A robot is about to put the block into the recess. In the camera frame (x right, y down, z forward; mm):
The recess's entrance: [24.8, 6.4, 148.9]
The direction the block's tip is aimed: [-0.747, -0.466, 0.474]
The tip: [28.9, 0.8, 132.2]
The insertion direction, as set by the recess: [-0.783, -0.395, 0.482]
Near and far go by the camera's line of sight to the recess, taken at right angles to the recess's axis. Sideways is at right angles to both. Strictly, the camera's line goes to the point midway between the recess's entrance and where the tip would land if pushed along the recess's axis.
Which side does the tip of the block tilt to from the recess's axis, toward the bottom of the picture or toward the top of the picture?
Up
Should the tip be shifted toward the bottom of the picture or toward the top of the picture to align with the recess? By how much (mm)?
Down, 7.8 mm
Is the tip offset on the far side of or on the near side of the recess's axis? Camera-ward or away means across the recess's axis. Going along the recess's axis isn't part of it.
Near side
